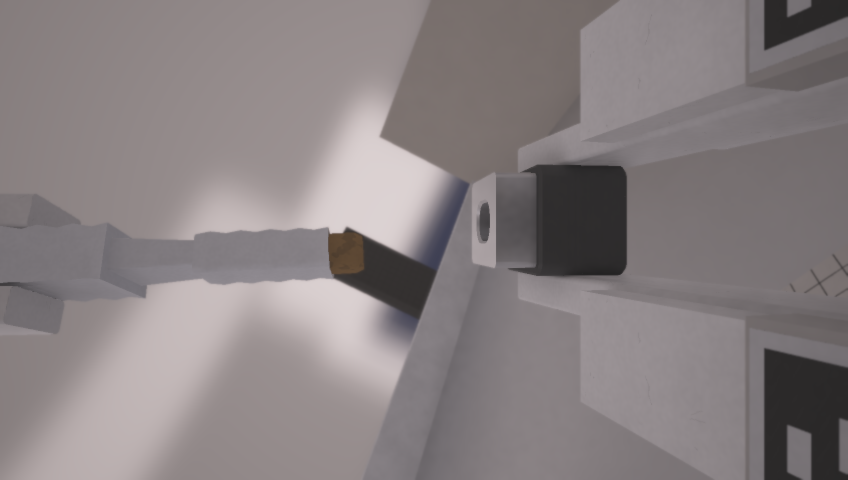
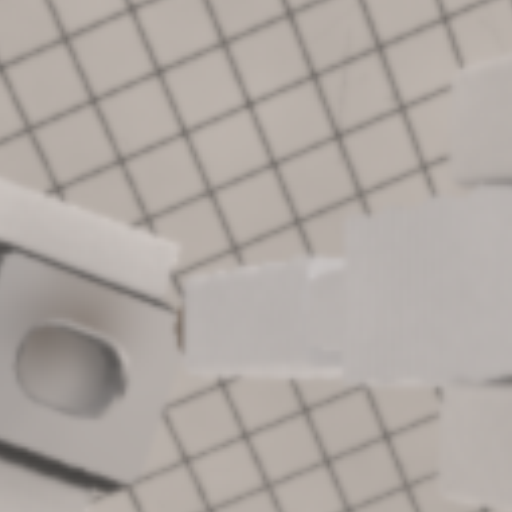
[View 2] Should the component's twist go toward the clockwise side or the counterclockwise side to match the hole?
clockwise
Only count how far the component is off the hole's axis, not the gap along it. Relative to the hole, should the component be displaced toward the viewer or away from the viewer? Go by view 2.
Toward the viewer
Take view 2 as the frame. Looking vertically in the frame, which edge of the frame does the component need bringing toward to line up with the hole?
The bottom edge
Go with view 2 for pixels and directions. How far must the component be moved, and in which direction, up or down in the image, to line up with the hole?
4.3 mm down
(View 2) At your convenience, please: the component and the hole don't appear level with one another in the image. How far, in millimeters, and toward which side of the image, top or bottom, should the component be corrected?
Toward the bottom, 4.3 mm
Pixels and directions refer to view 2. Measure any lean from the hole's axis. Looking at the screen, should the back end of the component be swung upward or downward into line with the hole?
downward
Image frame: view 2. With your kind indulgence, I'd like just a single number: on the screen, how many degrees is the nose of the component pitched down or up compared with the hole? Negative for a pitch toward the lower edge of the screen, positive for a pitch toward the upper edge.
-2°
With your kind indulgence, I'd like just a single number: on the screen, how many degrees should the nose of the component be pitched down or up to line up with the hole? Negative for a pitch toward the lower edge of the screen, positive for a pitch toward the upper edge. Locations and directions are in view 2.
+2°
